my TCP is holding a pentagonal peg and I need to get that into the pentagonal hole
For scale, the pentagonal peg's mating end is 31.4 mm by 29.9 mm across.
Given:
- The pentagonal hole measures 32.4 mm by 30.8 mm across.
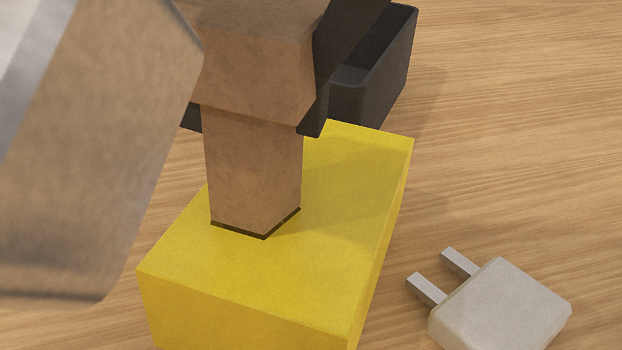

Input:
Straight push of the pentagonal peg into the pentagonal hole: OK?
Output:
Yes. It's lined up and straight, so push it straight in.
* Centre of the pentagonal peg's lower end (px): (253, 202)
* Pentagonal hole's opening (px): (253, 206)
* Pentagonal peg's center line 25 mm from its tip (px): (252, 145)
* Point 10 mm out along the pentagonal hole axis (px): (253, 185)
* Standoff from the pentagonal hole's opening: 1.7 mm
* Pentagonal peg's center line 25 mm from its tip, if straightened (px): (251, 145)
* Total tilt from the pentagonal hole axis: 0°
